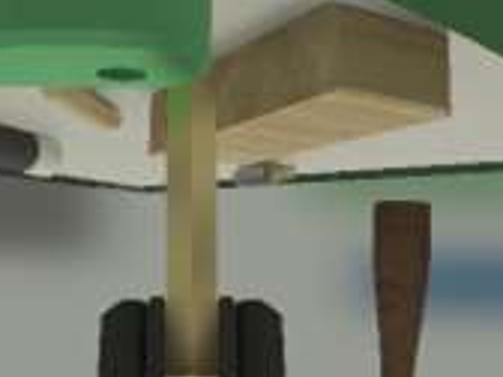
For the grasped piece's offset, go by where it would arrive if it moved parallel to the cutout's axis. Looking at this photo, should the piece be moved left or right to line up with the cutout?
It should be moved left.
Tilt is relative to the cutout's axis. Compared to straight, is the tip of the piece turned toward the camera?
No
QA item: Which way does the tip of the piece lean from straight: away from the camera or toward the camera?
The tip leans 11° away from the camera.
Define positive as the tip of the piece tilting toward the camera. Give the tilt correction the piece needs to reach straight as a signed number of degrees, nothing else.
11
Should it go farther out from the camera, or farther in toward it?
Farther out from the camera, 2.9 mm.
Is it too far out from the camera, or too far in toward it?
Too far in toward the camera, 2.9 mm.
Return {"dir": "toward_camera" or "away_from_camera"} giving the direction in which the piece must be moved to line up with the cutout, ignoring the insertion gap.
{"dir": "away_from_camera"}
